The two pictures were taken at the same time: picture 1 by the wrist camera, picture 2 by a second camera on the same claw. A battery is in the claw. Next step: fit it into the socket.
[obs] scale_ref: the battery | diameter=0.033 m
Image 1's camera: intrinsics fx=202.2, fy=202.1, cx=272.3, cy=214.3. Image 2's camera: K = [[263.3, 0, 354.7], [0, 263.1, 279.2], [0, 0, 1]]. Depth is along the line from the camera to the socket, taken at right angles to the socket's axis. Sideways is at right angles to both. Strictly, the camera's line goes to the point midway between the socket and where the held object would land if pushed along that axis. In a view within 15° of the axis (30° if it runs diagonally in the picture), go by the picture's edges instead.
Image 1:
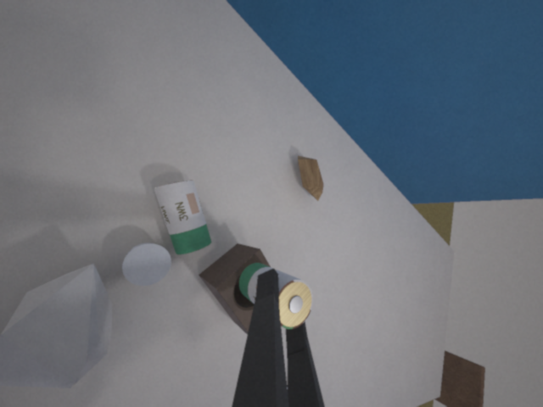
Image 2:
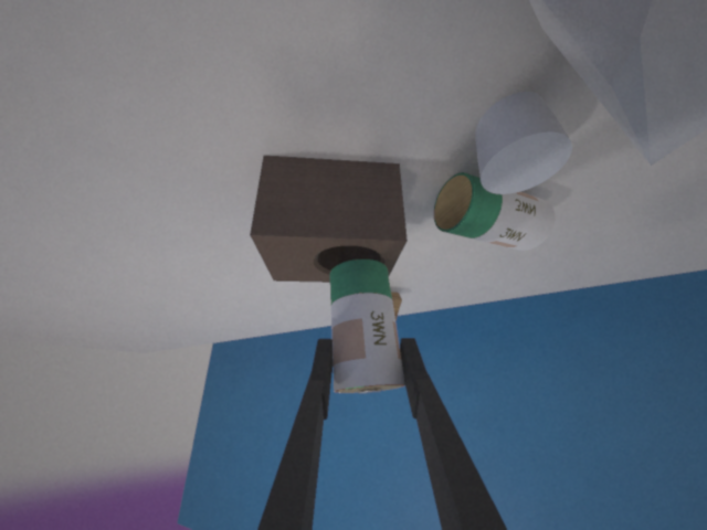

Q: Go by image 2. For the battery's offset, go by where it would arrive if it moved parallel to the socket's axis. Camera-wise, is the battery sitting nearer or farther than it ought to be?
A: farther
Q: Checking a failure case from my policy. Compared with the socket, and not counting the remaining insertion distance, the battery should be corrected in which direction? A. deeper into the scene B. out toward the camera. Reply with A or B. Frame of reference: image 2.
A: B
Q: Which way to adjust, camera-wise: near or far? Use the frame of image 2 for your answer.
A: Near.
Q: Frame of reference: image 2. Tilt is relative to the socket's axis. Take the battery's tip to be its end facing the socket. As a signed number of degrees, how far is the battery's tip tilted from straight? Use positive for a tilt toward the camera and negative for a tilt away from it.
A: -4°
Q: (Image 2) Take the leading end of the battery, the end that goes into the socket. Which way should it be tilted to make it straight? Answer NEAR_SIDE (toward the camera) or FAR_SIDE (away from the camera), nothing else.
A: NEAR_SIDE
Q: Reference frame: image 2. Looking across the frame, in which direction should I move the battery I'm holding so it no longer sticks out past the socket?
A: To the left.
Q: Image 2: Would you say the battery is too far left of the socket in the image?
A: No
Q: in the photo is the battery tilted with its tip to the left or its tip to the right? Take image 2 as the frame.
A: left
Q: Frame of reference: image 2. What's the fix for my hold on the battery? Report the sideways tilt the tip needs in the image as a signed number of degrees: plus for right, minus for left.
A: 4°
